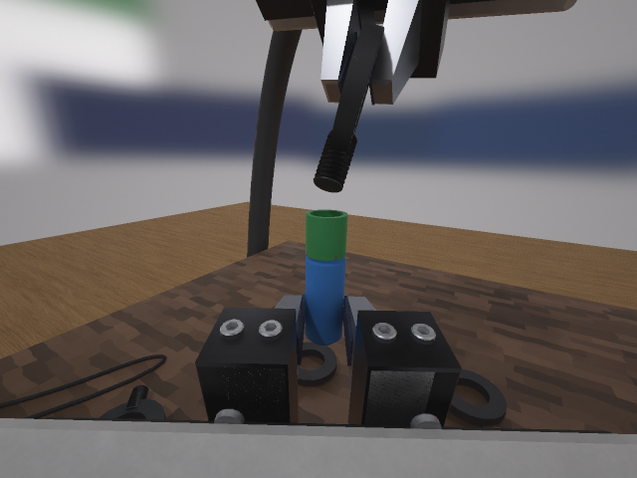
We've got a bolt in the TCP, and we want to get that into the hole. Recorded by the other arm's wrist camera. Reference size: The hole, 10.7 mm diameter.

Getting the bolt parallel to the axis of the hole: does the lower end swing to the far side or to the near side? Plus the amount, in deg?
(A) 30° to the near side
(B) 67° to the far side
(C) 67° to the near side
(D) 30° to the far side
D
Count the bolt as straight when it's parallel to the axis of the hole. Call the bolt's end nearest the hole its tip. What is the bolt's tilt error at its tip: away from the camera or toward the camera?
The tip is off by 30° toward the camera.
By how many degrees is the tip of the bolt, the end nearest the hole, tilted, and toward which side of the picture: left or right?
15° to the left
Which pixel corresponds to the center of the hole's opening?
[326, 213]
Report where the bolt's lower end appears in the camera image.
[327, 186]
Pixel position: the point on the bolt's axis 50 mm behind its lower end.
[367, 59]
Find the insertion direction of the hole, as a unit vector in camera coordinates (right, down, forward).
[-0.02, 0.96, 0.29]
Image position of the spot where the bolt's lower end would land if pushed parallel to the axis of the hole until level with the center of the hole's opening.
[326, 213]
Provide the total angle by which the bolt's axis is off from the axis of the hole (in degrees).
33°
